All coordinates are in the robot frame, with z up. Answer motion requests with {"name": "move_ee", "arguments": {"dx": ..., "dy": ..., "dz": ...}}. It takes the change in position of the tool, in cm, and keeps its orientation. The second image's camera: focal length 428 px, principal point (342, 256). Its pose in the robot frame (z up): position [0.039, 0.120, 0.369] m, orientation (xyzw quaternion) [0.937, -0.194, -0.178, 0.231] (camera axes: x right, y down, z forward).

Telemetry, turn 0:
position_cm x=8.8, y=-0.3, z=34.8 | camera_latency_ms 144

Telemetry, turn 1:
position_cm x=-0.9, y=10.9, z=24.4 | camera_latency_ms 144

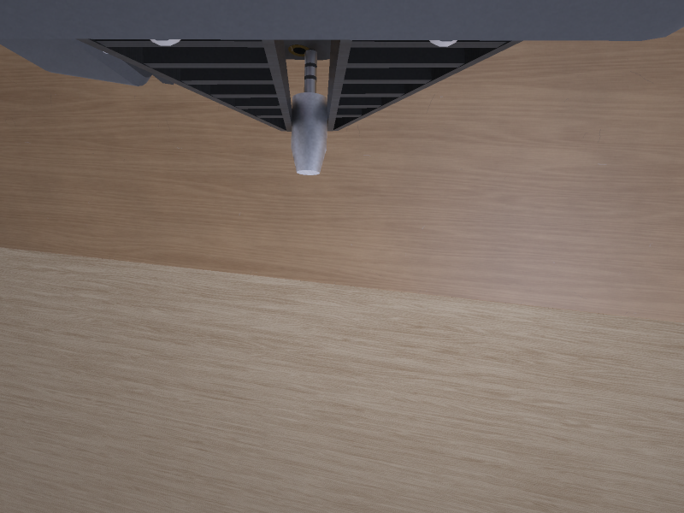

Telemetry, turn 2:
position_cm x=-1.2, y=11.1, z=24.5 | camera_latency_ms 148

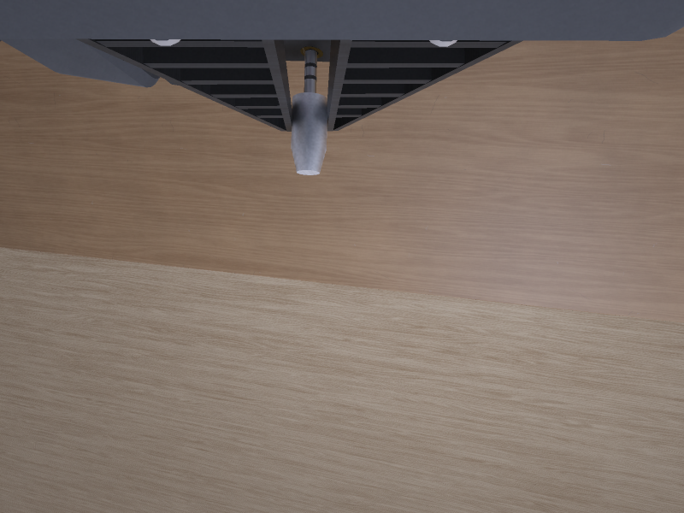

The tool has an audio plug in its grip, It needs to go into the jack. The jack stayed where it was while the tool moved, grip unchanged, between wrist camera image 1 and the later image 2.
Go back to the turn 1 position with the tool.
{"name": "move_ee", "arguments": {"dx": 0.3, "dy": -0.2, "dz": -0.1}}
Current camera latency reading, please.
148 ms
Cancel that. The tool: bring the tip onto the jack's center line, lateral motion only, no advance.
{"name": "move_ee", "arguments": {"dx": -0.2, "dy": -0.1, "dz": -0.3}}
